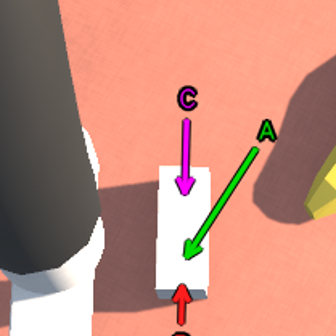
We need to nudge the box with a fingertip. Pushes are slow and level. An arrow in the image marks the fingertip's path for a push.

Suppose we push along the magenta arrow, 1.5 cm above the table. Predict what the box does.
It slides along with almost no turn.
